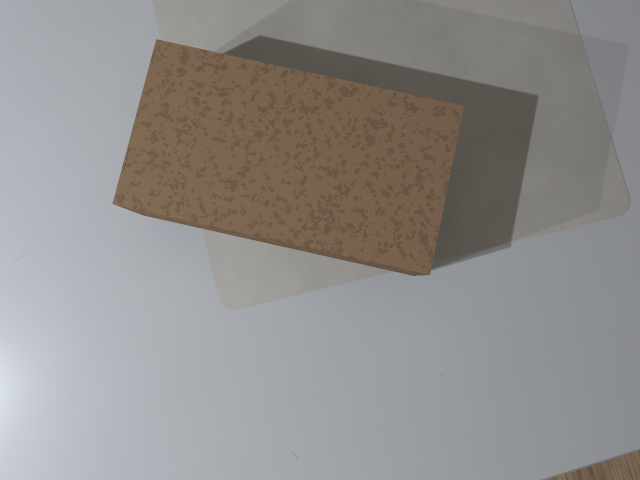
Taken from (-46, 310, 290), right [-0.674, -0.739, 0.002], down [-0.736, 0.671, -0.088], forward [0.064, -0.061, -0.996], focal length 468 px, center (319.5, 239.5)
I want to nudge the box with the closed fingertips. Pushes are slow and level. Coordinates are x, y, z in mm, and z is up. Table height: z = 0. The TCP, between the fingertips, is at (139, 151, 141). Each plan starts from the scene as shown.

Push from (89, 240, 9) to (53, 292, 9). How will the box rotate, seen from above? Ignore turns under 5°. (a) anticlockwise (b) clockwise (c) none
a

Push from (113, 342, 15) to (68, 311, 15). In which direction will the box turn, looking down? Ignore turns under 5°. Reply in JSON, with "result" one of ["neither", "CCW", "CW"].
{"result": "neither"}

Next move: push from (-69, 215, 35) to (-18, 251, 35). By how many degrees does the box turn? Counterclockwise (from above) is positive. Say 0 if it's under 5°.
0

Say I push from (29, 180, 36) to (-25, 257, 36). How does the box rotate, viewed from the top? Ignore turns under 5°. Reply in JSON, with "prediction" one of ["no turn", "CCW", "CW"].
{"prediction": "CW"}

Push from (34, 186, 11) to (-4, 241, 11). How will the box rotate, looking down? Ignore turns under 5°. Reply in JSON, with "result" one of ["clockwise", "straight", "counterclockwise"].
{"result": "clockwise"}

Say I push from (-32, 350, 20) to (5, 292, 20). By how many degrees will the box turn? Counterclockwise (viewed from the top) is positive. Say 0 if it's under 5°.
0

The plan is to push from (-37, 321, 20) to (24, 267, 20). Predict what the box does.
It slides along with almost no turn.

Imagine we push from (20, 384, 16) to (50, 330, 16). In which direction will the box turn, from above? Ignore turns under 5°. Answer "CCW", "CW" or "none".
CW

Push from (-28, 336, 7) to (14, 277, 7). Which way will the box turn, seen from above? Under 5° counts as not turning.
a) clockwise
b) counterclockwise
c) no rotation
c

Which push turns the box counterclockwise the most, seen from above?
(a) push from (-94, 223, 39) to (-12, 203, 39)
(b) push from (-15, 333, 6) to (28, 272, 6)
(a)
